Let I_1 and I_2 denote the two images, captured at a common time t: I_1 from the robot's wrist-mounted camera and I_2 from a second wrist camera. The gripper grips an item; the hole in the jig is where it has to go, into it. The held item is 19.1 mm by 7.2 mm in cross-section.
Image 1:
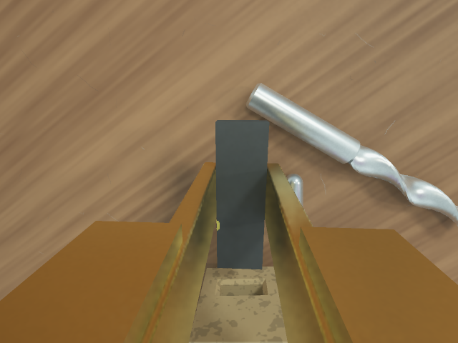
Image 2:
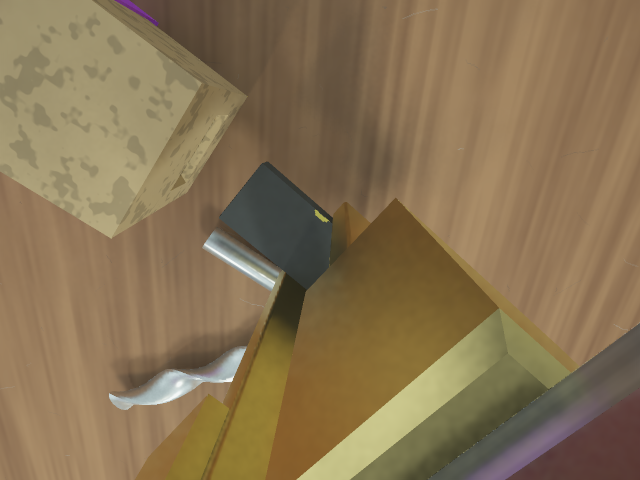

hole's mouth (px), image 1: (241, 286)
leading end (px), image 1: (239, 263)
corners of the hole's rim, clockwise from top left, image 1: (220, 281), (262, 280), (263, 292), (219, 293)
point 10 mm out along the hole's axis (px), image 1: (240, 267)
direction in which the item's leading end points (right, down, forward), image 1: [0.00, 0.96, 0.29]
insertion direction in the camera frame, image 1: [0.06, 0.98, 0.20]
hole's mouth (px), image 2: (200, 152)
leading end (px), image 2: (243, 188)
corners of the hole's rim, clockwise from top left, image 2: (215, 121), (223, 120), (187, 178), (176, 184)
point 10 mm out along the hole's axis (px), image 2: (231, 173)
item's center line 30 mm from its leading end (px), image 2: (326, 258)
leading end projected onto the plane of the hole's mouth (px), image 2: (193, 154)
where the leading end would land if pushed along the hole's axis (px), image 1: (241, 294)
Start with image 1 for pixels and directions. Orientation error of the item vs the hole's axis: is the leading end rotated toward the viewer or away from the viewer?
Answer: away
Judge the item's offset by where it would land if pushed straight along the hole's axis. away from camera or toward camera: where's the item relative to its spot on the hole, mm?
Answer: toward camera, 5.1 mm
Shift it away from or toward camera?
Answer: Away
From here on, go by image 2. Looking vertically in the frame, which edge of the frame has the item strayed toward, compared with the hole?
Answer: The bottom edge
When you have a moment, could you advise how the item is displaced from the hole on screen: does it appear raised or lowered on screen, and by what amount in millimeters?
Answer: Lowered, 1.5 mm
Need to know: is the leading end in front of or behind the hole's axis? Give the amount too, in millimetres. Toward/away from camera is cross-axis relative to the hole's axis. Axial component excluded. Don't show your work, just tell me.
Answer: in front, 4.9 mm
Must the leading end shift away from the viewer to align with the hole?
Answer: yes
